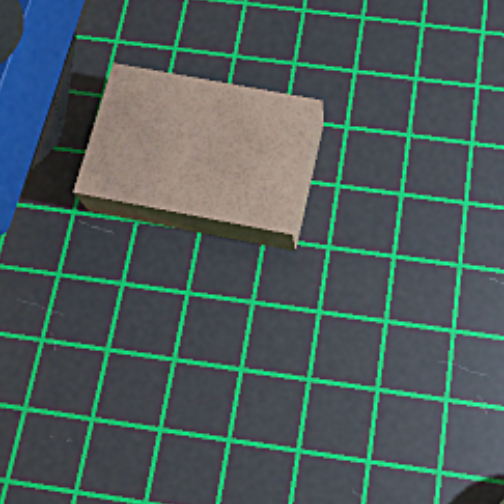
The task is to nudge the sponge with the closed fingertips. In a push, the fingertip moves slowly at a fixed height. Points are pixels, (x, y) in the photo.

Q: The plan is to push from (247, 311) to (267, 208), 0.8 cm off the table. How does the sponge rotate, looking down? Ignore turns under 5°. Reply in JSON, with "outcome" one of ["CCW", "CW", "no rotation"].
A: {"outcome": "CCW"}
